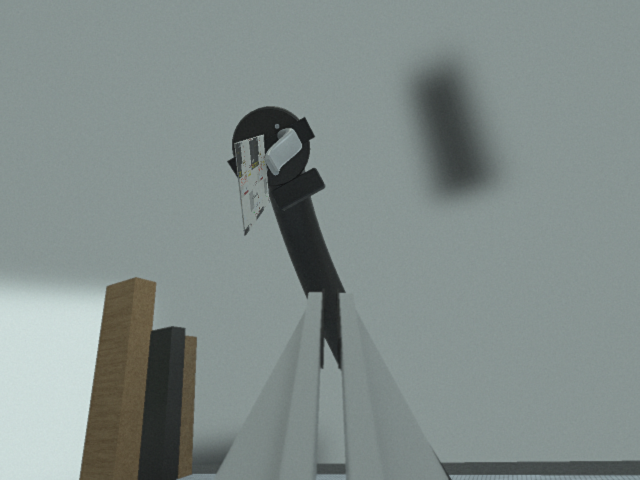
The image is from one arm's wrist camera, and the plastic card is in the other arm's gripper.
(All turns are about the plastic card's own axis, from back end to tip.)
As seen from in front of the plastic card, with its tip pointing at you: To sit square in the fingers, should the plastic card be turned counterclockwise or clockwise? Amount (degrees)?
26° counterclockwise
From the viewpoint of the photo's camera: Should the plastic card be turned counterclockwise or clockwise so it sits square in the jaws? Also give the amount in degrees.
26° counterclockwise
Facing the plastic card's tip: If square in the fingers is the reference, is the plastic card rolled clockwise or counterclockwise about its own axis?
Clockwise
